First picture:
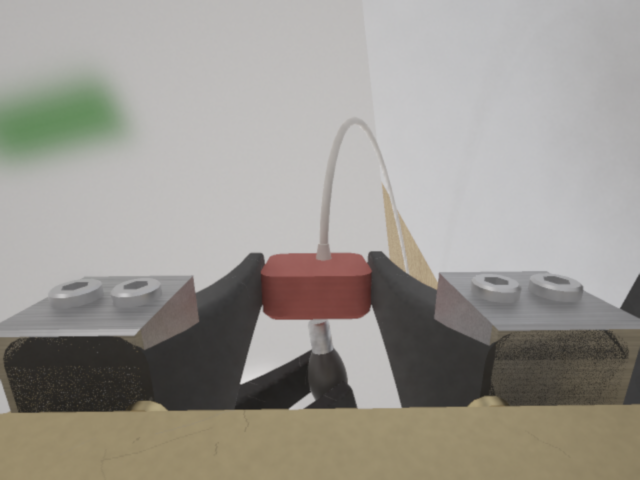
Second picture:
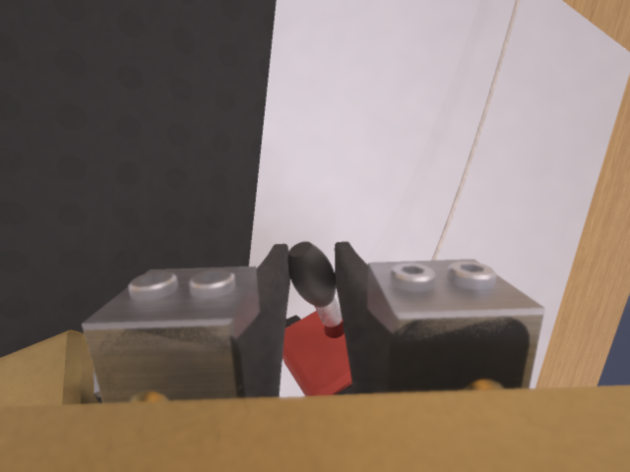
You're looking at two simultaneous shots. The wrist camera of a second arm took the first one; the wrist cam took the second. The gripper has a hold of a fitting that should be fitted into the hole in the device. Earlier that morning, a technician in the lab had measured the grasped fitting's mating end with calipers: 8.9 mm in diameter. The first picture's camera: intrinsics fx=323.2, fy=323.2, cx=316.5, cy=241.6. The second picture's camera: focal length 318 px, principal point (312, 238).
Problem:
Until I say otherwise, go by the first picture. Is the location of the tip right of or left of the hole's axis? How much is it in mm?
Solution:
2.5 mm left

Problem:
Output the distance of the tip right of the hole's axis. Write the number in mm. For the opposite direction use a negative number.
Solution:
-2.5

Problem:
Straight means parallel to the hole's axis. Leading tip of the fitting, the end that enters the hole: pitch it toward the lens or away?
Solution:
Toward the lens

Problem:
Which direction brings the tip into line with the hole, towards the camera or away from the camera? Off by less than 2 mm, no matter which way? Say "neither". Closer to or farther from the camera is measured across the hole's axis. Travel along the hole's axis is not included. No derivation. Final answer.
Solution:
neither

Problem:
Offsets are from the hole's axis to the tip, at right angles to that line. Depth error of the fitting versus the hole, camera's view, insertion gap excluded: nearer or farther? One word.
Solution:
nearer

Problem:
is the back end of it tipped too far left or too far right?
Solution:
right

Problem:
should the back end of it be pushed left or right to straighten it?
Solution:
left
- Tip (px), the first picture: (317, 320)
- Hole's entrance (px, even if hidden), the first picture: (323, 296)
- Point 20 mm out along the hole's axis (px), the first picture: (324, 342)
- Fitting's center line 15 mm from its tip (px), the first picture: (324, 356)
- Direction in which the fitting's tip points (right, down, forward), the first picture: [-0.17, -0.98, -0.06]
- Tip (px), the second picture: (333, 319)
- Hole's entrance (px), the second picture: (334, 328)
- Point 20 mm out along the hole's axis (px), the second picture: (329, 296)
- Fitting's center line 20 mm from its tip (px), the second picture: (316, 284)
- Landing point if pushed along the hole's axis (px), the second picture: (335, 334)
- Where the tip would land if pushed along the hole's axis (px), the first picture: (317, 298)
